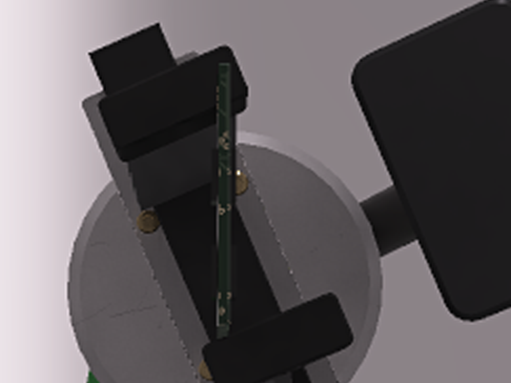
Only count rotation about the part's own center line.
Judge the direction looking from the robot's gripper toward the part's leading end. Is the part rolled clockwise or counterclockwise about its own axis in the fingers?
counterclockwise

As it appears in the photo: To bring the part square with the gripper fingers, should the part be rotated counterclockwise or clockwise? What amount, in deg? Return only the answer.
counterclockwise, 23 degrees
